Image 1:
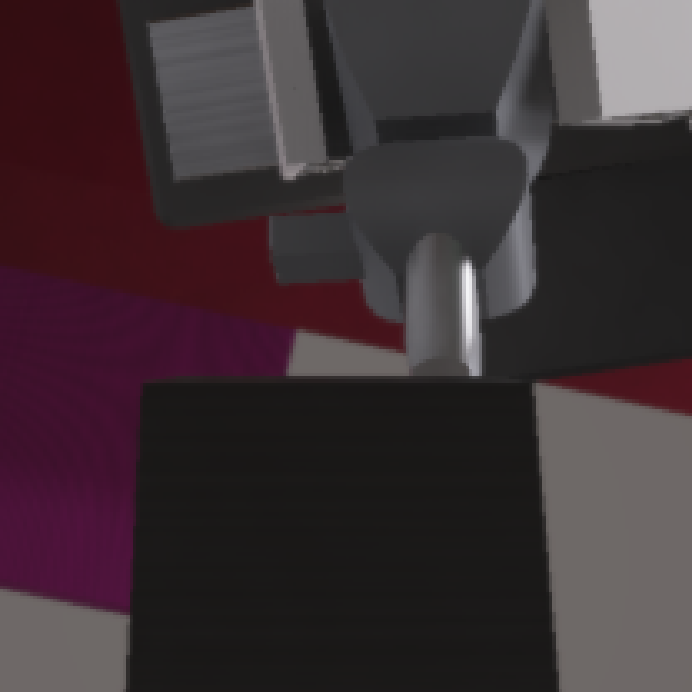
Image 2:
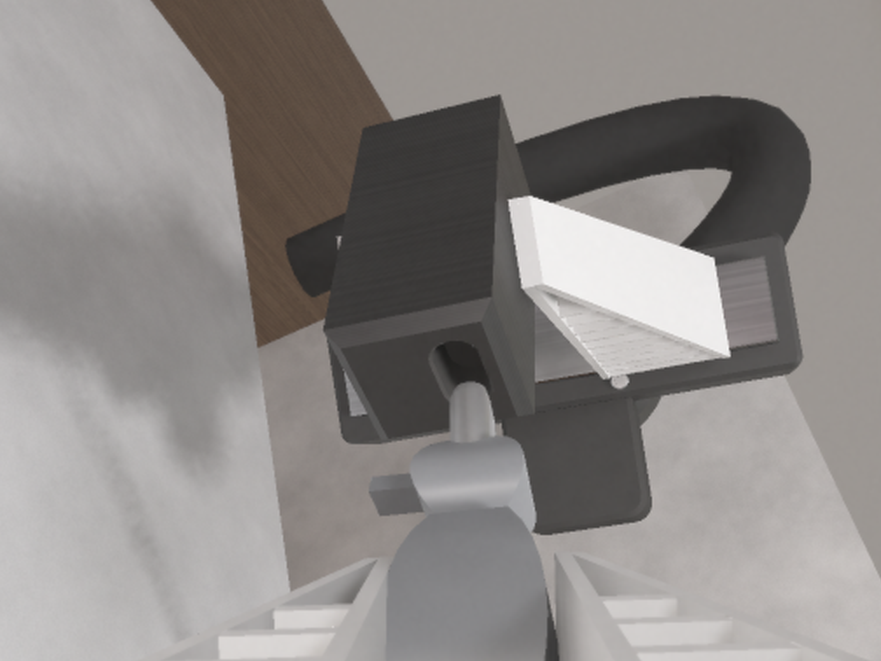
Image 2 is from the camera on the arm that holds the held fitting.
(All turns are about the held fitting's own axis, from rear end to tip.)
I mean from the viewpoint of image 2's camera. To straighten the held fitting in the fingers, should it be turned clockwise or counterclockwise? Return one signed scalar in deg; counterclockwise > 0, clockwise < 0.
-8
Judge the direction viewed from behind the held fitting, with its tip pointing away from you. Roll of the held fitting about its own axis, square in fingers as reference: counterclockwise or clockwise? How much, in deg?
counterclockwise, 8°
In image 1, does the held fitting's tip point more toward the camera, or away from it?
toward
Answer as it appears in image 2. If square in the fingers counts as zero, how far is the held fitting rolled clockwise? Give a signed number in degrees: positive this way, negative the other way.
-8
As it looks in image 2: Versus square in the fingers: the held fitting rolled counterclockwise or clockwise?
counterclockwise
